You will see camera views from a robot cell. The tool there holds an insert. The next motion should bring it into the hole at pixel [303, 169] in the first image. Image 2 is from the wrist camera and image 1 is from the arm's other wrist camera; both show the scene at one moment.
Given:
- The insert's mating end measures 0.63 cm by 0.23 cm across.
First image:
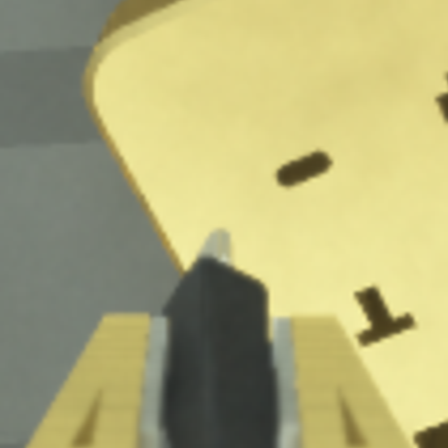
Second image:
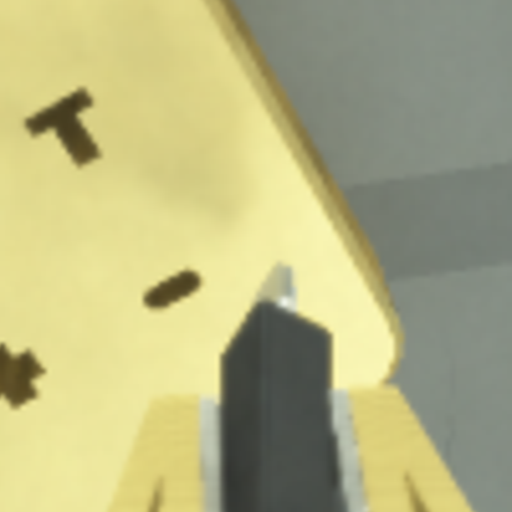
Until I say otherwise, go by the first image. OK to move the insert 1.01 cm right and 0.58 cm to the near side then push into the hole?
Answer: No. Swing the insert's tail end 5° left, pivoting on its tip. Turn it 33° clockwise, as seen from its tail end. Then make that move, and slide it straight in.
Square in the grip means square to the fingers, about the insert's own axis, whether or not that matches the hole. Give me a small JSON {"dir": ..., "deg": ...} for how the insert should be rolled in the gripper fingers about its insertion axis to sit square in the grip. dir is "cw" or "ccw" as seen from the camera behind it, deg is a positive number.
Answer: {"dir": "ccw", "deg": 31}
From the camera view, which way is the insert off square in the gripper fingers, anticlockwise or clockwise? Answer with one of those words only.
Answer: clockwise
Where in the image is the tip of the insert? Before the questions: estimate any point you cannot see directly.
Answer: [210, 243]
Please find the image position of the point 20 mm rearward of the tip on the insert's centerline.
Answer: [216, 329]
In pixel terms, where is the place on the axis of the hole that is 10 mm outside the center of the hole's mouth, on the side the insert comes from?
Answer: [304, 204]
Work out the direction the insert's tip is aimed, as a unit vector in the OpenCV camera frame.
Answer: [-0.04, -0.34, 0.94]
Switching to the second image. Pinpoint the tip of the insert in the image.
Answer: [273, 277]
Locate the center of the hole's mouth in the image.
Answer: [172, 290]
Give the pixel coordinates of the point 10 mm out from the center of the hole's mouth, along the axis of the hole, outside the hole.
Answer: [176, 333]
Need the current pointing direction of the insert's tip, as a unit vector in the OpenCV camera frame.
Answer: [0.05, -0.52, 0.85]
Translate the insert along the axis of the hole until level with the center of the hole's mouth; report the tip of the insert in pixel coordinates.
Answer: [265, 239]
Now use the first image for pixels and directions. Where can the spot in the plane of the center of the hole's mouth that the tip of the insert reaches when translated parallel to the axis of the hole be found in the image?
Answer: [215, 208]
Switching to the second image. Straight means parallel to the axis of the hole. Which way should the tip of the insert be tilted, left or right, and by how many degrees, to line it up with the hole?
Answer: Left, 5 degrees
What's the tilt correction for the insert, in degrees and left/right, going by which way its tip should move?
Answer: 5° left
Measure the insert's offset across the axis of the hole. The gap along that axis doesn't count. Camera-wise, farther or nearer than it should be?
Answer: Nearer
